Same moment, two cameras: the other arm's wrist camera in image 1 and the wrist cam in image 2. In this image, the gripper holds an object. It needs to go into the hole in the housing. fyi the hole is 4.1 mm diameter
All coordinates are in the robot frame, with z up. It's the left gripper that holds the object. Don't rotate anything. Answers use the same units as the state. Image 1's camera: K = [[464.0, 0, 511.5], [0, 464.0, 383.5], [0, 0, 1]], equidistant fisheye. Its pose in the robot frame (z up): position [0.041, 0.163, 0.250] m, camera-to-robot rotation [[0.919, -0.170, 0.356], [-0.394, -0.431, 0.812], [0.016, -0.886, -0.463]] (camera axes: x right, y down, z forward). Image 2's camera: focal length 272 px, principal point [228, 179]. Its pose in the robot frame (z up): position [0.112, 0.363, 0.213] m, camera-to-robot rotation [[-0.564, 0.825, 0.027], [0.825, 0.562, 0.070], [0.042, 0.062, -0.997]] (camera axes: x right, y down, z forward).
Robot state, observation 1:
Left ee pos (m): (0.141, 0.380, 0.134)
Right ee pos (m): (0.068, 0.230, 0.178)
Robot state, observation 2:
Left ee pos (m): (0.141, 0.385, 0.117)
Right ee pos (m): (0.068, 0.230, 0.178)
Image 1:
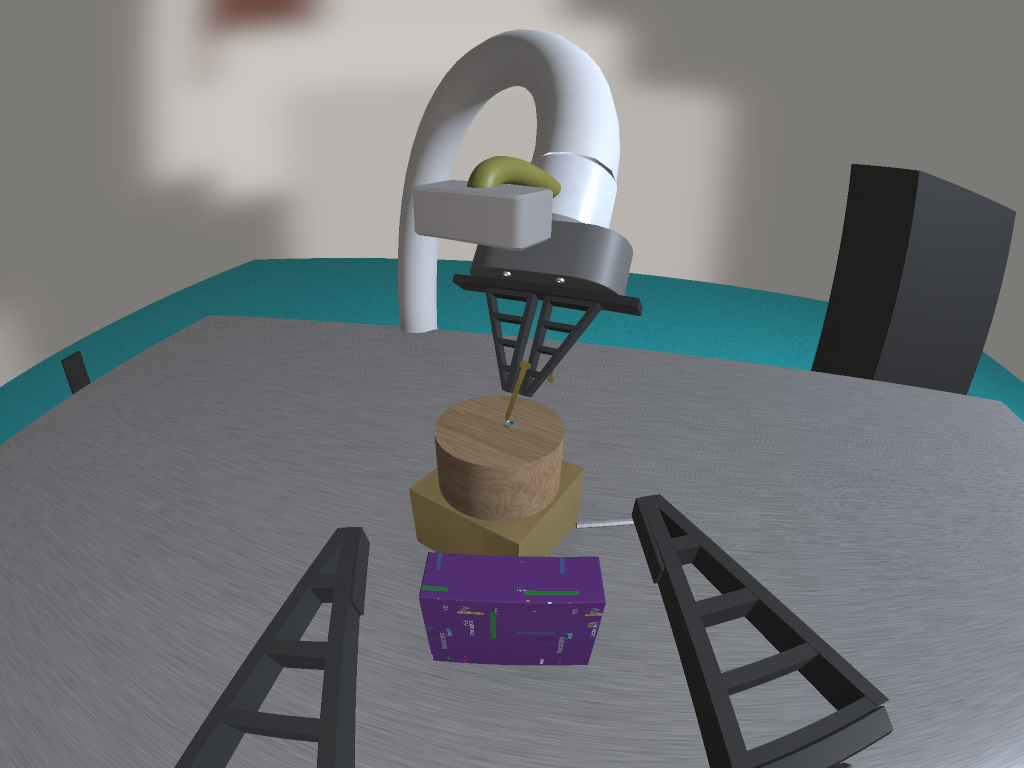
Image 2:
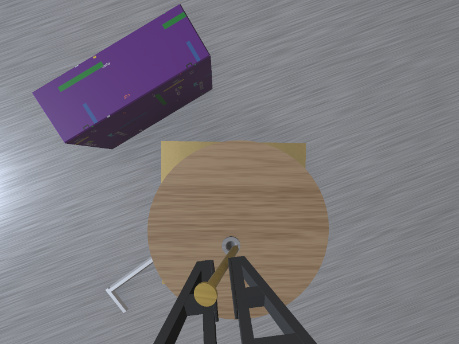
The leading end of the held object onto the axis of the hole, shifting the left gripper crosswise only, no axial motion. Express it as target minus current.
(0.002, -0.002, 0.000)
